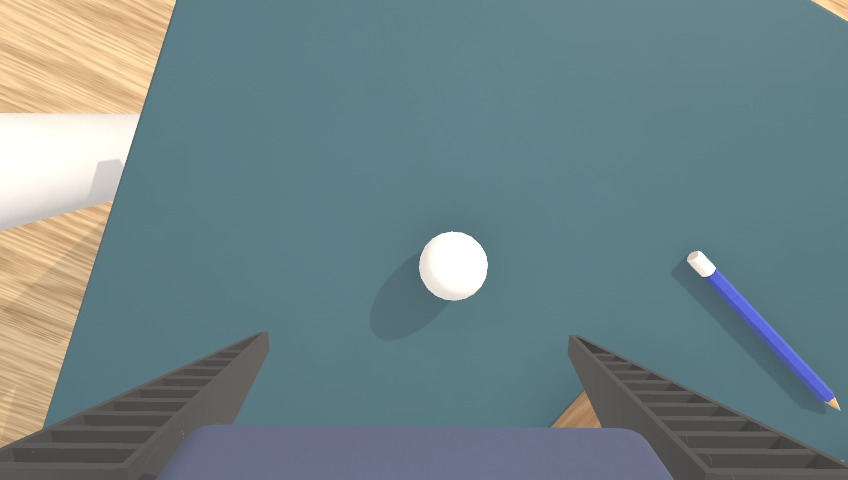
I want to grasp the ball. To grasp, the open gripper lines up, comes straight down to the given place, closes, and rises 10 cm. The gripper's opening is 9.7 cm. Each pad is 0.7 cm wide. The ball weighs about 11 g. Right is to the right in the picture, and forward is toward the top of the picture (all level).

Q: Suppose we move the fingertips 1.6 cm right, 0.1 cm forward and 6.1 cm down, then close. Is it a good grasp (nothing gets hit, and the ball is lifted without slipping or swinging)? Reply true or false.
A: false

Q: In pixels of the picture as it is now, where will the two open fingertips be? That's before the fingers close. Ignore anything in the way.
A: [347, 276] and [565, 279]
